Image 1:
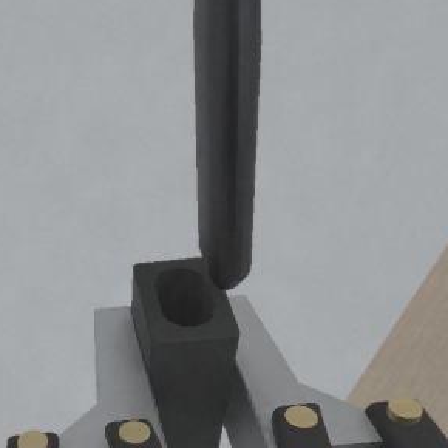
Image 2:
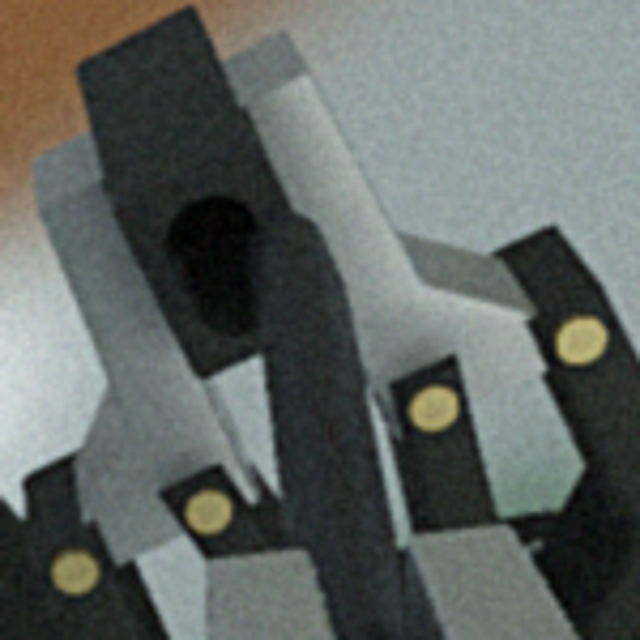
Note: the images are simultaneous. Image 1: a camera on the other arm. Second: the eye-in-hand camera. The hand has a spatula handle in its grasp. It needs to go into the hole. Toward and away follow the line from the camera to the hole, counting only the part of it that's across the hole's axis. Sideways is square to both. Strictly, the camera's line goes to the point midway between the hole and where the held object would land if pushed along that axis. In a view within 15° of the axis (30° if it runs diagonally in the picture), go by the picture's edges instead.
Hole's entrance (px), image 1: (184, 296)
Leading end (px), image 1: (223, 274)
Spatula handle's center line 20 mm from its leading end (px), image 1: (224, 170)
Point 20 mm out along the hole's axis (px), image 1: (194, 193)
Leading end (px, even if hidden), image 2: (294, 251)
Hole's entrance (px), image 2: (225, 267)
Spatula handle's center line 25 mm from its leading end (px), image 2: (319, 403)
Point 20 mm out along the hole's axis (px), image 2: (261, 366)
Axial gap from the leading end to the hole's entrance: 4 mm
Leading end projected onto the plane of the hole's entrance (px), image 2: (287, 234)
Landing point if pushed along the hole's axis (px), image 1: (221, 291)

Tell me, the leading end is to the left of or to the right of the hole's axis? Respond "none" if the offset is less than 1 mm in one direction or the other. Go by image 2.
Right

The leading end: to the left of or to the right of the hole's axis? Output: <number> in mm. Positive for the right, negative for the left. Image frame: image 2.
6

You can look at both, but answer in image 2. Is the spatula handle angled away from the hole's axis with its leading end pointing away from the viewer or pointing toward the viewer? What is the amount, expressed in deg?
2 deg toward

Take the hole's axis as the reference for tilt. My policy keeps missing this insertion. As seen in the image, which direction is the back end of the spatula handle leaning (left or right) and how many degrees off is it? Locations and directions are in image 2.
Left, 7 degrees

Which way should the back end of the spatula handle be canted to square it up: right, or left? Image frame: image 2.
It should be canted right.

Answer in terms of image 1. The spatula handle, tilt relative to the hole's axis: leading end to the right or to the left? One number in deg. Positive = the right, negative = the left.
6

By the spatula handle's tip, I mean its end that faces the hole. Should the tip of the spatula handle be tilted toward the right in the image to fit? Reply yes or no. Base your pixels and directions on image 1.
no
